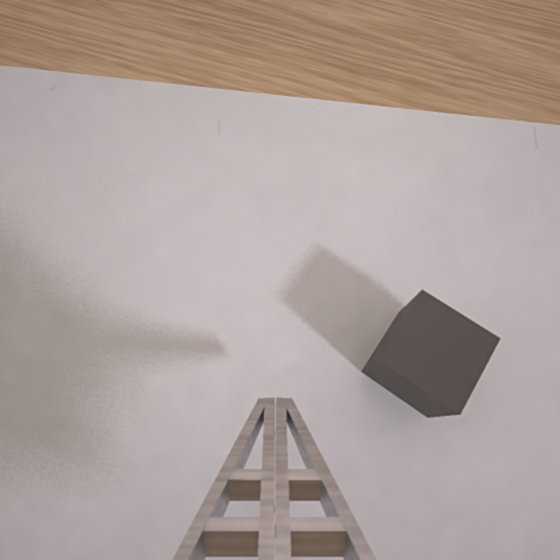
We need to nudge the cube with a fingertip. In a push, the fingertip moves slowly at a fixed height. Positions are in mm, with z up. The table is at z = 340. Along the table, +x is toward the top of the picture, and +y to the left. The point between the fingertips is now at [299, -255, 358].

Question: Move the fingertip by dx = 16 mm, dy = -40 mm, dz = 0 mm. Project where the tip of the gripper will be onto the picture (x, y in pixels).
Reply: [428, 340]

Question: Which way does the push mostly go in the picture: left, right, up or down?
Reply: right

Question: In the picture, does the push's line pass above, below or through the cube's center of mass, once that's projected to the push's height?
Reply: Above it

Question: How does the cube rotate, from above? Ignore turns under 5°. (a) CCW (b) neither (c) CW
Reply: c

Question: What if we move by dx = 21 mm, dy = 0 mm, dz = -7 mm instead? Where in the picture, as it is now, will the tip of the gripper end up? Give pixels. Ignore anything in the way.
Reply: [275, 328]

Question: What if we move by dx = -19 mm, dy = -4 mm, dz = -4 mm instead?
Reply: [291, 485]

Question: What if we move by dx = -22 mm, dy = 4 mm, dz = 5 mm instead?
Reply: [257, 505]
